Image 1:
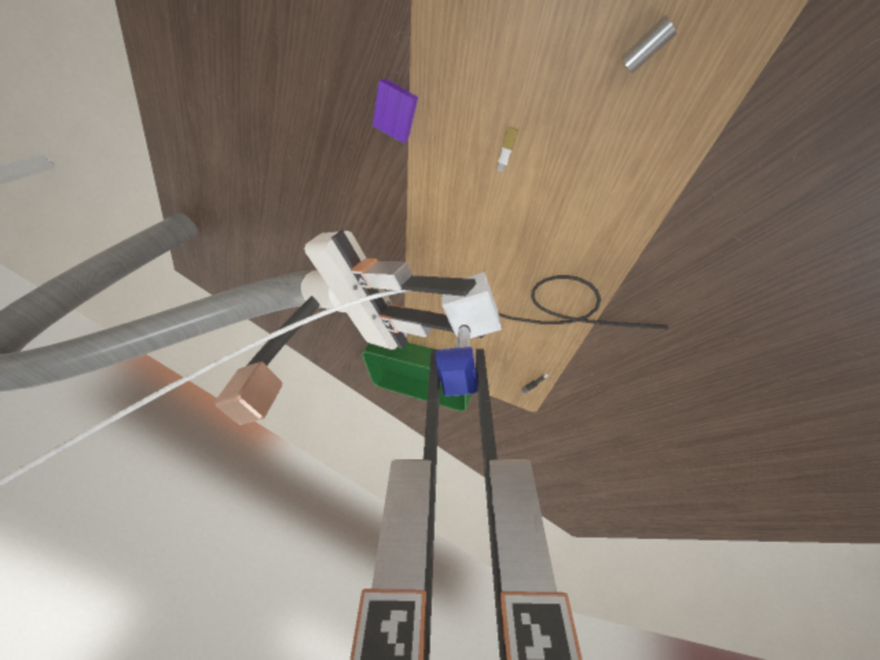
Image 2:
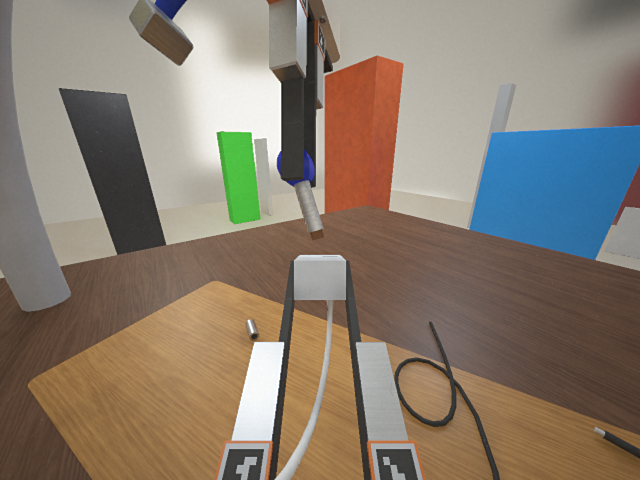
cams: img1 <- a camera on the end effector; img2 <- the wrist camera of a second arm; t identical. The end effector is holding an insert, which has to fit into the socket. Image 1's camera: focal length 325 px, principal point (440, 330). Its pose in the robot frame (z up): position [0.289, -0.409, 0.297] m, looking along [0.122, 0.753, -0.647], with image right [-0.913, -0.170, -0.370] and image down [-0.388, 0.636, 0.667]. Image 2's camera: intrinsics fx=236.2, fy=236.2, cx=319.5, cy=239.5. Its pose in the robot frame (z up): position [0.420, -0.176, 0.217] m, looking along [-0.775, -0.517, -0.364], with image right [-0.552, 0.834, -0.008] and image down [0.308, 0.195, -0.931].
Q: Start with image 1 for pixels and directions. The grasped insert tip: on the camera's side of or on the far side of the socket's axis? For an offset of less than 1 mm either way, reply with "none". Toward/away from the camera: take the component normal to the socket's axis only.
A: Camera's side
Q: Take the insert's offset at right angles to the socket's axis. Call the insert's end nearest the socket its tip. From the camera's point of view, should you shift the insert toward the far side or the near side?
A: The far side
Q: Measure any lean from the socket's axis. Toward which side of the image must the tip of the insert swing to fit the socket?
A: Left
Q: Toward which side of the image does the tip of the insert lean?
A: Right
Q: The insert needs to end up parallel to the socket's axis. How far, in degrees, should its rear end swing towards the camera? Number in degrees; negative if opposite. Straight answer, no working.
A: -16
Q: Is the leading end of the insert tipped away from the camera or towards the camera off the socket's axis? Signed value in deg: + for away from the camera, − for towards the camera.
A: 16
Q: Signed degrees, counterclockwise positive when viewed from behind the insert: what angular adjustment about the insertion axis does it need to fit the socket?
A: +10
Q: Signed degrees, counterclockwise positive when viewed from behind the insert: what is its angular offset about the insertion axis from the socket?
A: -10
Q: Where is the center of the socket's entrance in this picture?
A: (464, 330)
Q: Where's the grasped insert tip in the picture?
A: (465, 331)
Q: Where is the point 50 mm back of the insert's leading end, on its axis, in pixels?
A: (457, 370)
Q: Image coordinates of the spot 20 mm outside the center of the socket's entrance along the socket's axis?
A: (465, 350)
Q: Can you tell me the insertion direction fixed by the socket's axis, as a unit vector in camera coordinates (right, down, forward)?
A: [0.03, -0.62, 0.79]
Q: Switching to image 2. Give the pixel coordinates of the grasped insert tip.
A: (318, 239)
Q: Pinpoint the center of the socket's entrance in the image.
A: (330, 256)
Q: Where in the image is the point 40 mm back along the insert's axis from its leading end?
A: (300, 181)
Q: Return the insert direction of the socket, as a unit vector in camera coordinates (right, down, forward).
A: [0.00, 1.00, 0.00]
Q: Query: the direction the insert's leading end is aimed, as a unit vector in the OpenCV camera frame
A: [0.29, 0.96, 0.01]
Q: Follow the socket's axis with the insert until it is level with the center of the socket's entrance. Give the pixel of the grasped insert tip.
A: (318, 256)
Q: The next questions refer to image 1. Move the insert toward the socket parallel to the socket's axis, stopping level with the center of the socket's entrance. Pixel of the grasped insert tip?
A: (464, 320)
